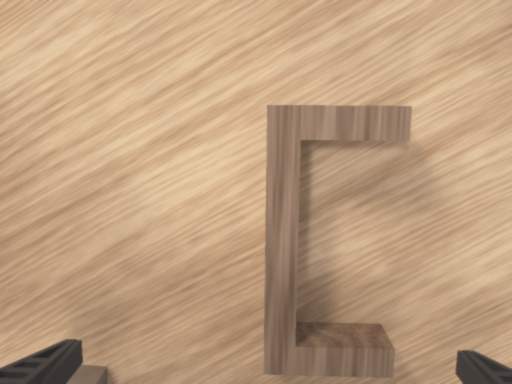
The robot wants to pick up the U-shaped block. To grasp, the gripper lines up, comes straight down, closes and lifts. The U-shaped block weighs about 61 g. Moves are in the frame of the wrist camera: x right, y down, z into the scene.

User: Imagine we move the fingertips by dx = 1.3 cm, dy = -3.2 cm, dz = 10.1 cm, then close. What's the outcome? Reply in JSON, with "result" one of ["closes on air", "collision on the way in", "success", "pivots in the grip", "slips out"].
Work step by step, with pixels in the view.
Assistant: Open fingertips: (187, 216) and (385, 220)
Their height above the table: 1.0 cm
Way in: clear.
The fingers overlap it by 1.7 cm from their tips.
Width at the pads: 1.5 cm
Once gripped, the pads press on it head-on.
Weight: about 61 g
Center of mass: (307, 240), 1.7 cm horizontally from the middle of where it's gripped
The pads can hold that.
Answer: {"result": "success"}

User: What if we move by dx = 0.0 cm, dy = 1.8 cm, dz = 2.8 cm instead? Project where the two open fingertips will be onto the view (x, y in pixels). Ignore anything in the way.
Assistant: (116, 370) and (415, 379)
